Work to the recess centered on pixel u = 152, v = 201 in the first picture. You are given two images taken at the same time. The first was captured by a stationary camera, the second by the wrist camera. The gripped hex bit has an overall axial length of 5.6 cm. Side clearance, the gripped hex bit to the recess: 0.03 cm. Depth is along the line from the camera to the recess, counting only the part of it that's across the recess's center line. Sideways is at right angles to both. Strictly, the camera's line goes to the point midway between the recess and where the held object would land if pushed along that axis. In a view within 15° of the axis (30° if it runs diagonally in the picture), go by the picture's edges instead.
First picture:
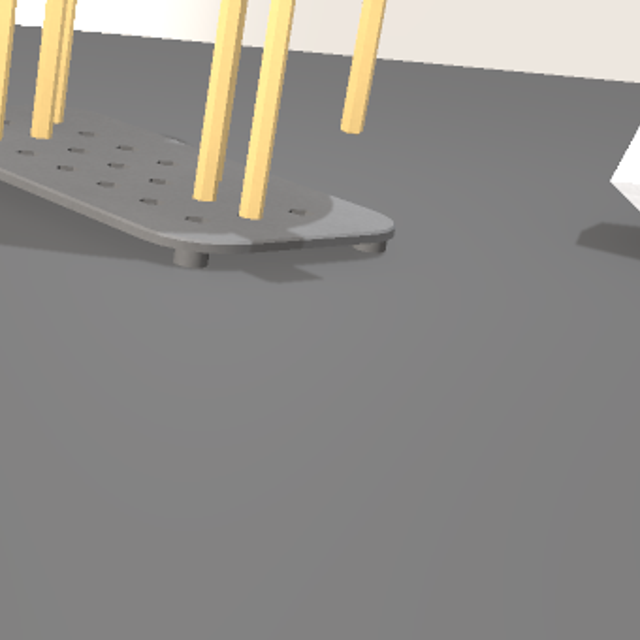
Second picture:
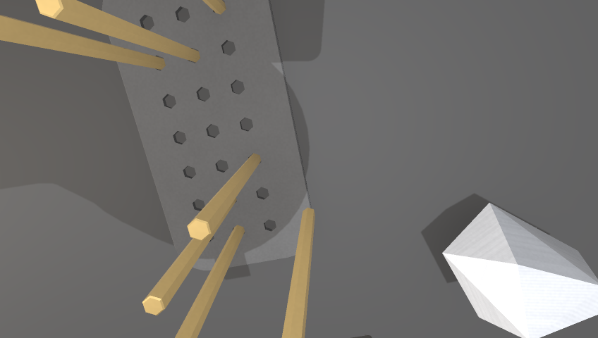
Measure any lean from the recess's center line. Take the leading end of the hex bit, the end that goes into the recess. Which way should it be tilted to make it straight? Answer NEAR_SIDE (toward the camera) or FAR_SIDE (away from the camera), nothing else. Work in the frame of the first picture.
NEAR_SIDE

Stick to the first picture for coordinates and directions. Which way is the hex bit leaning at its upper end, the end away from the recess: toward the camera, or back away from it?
Toward the camera

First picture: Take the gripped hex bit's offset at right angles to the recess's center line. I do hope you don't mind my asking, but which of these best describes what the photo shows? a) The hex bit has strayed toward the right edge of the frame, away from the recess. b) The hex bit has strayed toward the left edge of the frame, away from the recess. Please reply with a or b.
a

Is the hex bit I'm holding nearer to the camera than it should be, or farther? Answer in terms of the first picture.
It's farther than it should be.

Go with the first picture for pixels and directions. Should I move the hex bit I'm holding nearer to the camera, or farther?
I should move it nearer.
